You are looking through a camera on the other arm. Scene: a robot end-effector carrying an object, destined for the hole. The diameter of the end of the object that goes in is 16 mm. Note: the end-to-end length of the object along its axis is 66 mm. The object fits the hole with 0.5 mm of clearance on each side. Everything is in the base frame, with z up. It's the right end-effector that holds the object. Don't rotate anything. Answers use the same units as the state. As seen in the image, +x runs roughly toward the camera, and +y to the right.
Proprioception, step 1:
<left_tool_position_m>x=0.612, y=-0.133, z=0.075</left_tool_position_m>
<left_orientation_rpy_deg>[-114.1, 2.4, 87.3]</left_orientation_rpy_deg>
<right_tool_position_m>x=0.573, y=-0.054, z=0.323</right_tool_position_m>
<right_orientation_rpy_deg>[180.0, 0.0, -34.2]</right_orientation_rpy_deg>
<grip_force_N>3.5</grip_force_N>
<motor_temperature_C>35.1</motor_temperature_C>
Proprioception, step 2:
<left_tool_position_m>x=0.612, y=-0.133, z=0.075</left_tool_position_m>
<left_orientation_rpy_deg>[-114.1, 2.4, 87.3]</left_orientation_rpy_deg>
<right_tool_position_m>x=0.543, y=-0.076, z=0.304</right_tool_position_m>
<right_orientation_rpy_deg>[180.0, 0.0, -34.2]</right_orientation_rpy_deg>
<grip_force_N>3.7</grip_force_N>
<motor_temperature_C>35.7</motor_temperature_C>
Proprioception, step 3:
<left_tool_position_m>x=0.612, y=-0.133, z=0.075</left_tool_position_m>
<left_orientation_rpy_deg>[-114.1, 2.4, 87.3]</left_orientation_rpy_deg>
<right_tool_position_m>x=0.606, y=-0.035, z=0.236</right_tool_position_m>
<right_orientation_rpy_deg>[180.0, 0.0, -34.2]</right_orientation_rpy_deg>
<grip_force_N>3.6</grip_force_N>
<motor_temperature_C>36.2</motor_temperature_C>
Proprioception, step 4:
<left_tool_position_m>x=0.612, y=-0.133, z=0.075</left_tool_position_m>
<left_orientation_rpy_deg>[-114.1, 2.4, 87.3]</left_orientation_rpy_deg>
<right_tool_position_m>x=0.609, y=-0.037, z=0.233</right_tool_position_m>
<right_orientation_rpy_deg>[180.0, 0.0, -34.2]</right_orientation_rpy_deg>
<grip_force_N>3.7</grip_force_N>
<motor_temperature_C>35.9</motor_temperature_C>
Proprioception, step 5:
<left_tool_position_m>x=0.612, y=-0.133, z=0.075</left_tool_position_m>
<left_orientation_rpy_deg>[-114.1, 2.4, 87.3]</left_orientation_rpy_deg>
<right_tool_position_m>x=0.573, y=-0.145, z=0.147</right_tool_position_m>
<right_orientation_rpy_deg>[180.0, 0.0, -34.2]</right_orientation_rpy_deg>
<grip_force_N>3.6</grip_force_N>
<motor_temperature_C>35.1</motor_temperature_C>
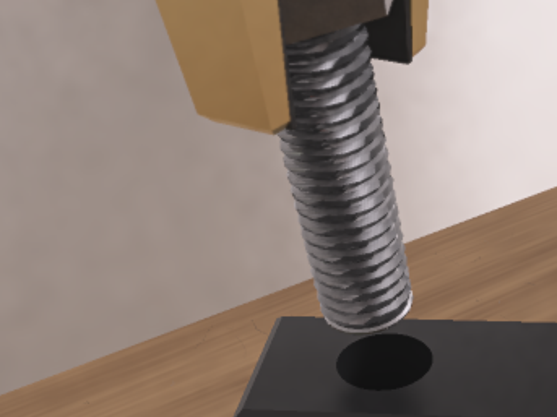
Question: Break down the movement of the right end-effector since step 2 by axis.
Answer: x=0.030, y=-0.069, z=-0.157
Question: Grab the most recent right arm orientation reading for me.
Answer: [180.0, 0.0, -34.2]
